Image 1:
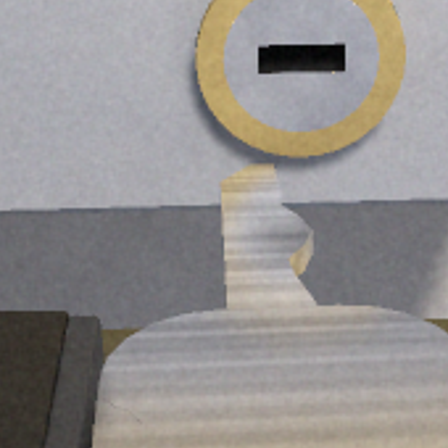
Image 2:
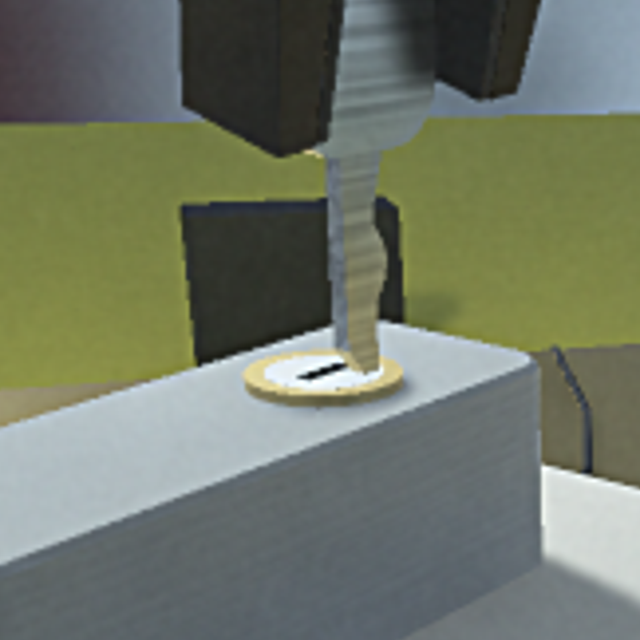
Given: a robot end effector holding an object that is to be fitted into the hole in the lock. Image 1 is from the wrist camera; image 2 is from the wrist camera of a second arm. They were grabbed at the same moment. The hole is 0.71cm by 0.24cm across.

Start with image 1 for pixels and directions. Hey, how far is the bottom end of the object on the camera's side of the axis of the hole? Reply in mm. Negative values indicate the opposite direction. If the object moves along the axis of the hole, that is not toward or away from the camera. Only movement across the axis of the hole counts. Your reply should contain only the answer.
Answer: -8.6
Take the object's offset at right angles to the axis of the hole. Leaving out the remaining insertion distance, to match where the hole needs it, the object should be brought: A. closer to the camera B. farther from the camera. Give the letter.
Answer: A
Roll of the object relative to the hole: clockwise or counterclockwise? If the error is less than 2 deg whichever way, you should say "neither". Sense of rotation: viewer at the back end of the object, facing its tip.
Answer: neither
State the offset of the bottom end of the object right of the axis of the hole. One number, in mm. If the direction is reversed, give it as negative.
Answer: -4.5
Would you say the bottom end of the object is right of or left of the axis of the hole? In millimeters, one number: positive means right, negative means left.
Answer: -4.5
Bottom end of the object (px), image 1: (261,176)
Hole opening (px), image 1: (301,58)
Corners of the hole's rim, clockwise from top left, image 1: (257,45), (344,43), (344,71), (258,73)
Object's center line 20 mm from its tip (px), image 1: (276,302)
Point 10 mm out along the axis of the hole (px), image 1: (310,102)
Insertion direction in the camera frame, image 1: [-0.06, -0.22, 0.97]
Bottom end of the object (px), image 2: (364,370)
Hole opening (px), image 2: (324,371)
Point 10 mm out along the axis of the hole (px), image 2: (317,283)
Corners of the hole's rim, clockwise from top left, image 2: (293,377), (338,362), (354,366), (309,381)
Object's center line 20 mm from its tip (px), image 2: (356,183)
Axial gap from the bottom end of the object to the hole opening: 2.6 mm
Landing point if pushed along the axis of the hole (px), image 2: (366,394)
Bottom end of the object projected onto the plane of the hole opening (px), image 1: (260,163)
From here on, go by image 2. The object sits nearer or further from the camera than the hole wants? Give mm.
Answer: Nearer, 8.7 mm.
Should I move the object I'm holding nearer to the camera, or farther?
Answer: I should move it farther.
